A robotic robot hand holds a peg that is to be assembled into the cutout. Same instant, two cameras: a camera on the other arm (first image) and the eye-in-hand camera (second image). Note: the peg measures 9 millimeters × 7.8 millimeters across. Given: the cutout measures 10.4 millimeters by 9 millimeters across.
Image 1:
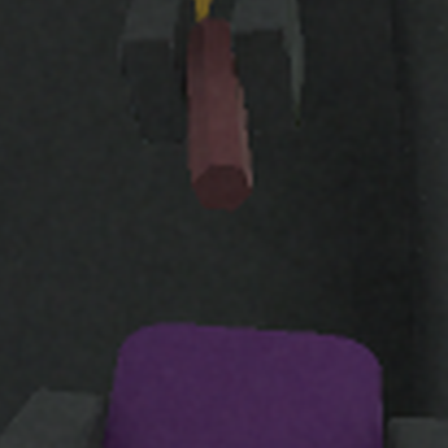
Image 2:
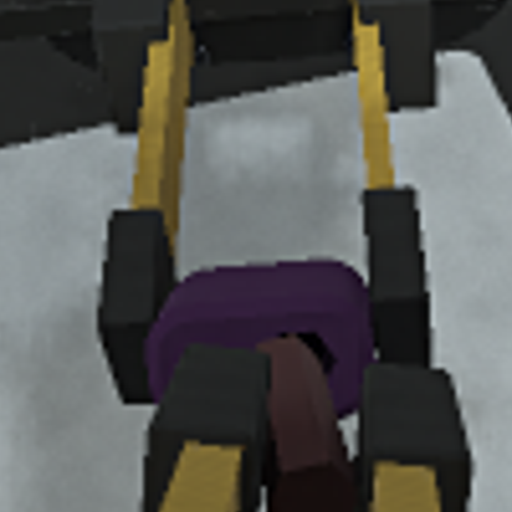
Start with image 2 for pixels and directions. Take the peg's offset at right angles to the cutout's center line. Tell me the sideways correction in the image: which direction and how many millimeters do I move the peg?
Right, 2 mm
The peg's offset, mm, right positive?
-2 mm
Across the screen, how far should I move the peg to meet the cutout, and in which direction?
2 mm to the right
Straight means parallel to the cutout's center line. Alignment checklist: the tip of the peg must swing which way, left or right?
right
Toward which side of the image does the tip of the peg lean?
Left
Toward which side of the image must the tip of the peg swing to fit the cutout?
Right
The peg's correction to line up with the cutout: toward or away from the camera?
Away
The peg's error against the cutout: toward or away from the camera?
Toward
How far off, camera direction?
7 mm too close to the camera.
